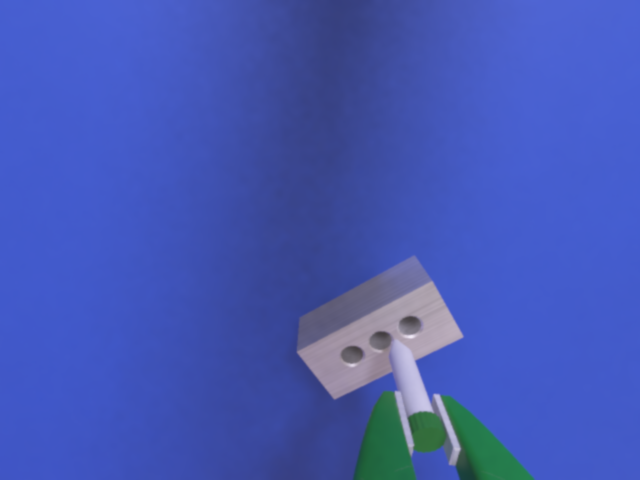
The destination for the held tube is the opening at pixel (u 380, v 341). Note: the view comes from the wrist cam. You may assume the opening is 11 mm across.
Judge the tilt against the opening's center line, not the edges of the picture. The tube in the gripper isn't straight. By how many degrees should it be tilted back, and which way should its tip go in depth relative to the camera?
3°, tip away from the camera
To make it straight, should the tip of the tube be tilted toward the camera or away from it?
The tip should be tilted 3° away from the camera.
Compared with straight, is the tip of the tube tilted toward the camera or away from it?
The tip is tilted 3° toward the camera.
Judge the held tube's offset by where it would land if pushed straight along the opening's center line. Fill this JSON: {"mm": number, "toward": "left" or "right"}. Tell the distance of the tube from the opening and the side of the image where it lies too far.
{"mm": 6.7, "toward": "right"}
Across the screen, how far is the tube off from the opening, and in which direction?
6.7 mm to the right
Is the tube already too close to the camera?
Yes
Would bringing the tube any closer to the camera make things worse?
Yes
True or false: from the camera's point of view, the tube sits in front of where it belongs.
True
